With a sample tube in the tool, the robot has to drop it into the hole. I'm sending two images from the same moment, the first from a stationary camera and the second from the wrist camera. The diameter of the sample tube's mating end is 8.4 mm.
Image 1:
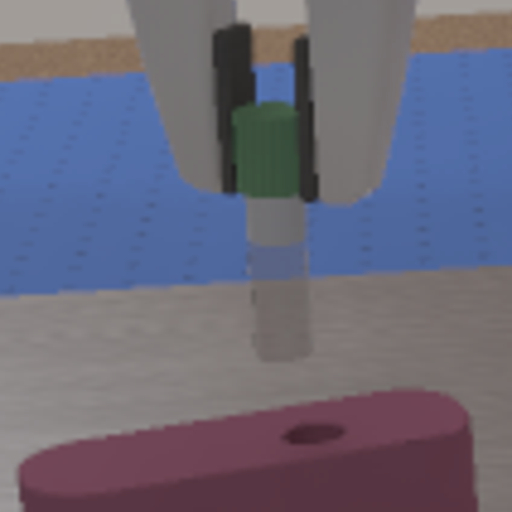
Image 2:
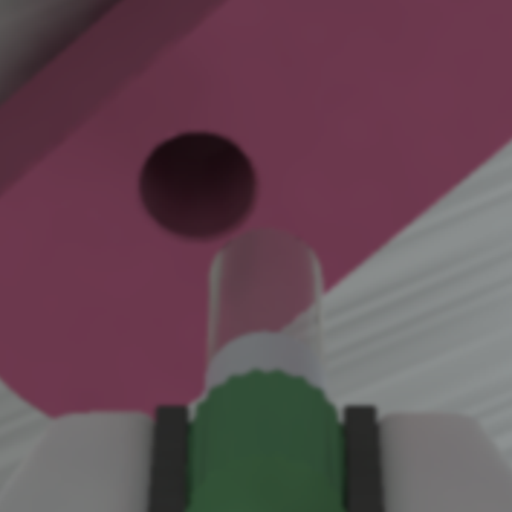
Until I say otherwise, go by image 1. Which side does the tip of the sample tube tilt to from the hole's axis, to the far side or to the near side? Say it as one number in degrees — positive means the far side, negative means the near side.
1
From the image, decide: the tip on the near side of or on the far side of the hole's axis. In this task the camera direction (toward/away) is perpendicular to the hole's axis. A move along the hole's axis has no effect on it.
far side
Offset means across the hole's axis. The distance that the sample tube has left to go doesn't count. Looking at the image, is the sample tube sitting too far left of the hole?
Yes
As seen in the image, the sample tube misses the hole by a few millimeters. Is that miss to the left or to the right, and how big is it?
To the left, 3 mm
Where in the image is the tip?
(284, 354)
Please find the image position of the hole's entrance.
(313, 432)
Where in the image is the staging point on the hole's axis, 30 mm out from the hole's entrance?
(294, 232)
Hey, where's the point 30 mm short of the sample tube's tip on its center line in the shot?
(272, 152)
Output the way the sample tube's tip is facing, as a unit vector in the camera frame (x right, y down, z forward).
[0.00, 0.94, 0.34]
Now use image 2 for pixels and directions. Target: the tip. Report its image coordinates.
(265, 274)
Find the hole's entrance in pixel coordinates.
(197, 186)
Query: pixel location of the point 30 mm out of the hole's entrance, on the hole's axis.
(206, 367)
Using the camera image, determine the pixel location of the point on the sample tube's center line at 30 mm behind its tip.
(265, 477)
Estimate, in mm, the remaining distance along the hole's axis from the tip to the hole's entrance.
11 mm
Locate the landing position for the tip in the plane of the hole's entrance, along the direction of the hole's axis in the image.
(260, 213)
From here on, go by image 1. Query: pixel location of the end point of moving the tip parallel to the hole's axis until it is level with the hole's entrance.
(291, 424)
